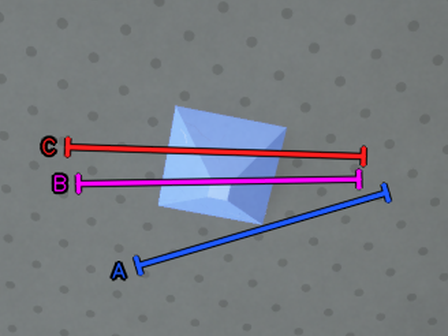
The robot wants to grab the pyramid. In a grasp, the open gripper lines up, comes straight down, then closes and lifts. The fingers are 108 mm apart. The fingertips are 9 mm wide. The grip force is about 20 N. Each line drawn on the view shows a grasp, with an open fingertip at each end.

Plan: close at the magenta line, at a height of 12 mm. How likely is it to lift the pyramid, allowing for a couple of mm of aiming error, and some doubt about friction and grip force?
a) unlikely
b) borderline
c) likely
a
